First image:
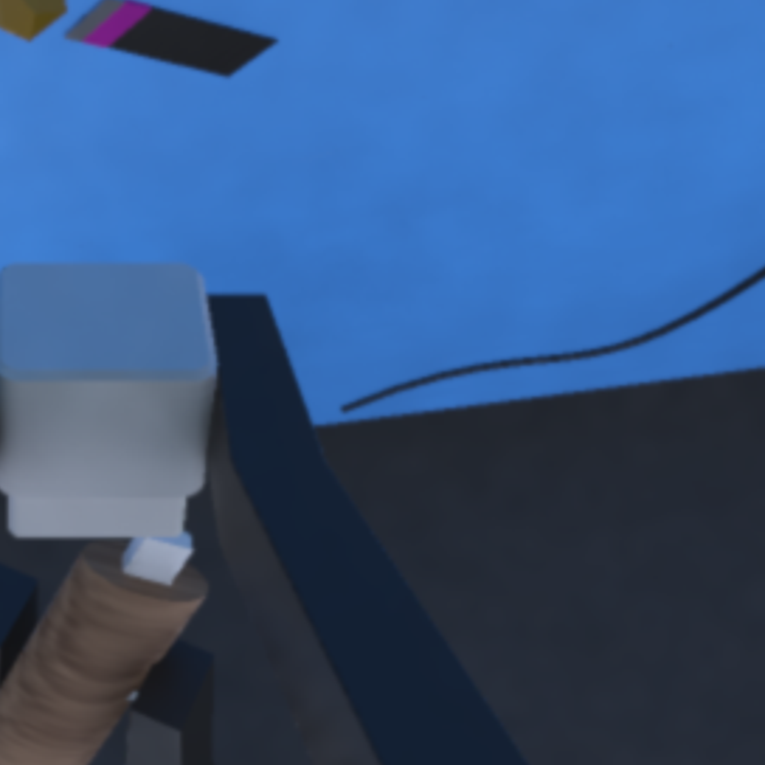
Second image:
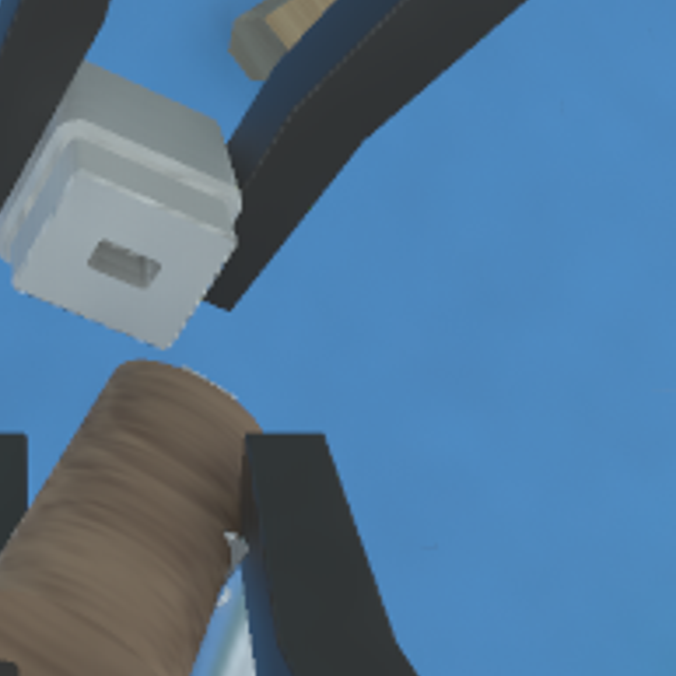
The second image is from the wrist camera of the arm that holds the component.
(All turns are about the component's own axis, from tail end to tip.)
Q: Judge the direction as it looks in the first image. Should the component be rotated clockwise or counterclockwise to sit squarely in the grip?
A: Clockwise

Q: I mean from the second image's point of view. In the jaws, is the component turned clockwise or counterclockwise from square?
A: Clockwise

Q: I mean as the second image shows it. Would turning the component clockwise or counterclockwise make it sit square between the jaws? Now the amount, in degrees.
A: Counterclockwise, 28°
